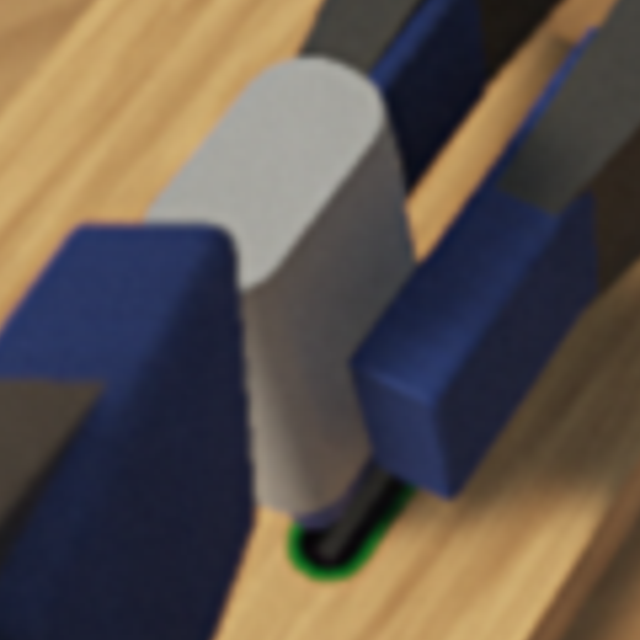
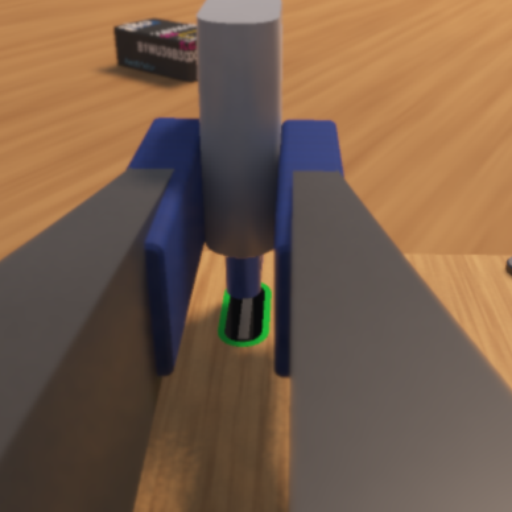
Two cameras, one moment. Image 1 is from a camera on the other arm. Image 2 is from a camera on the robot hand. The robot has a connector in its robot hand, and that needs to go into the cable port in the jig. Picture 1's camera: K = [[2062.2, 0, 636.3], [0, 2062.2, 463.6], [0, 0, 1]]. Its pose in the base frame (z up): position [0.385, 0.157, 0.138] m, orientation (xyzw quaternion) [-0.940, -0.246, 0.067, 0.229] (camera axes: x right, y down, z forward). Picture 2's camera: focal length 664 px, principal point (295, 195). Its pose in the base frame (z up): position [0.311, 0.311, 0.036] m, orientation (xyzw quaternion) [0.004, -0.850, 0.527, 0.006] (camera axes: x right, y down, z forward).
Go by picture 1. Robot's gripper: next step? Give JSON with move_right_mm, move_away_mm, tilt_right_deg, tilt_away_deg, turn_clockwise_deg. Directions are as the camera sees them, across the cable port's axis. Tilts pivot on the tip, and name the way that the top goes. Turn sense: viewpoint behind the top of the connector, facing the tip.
{"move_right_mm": 0.1, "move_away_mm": -0.1, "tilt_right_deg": 0, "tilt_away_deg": 0, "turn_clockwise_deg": 0}
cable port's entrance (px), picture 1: (362, 496)
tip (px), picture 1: (349, 456)
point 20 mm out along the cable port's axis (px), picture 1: (330, 389)
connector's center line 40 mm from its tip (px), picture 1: (269, 195)
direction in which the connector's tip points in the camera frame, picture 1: [0.02, 0.47, 0.89]
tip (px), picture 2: (245, 271)
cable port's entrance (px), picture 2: (245, 311)
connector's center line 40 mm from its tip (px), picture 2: (241, 27)
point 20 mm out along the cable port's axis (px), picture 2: (243, 206)
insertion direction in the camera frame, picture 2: [-0.01, 0.90, 0.44]
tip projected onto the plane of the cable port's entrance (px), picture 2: (246, 311)
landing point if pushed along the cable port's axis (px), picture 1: (360, 496)
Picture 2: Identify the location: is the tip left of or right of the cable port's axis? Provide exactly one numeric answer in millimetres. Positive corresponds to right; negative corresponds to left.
0.1
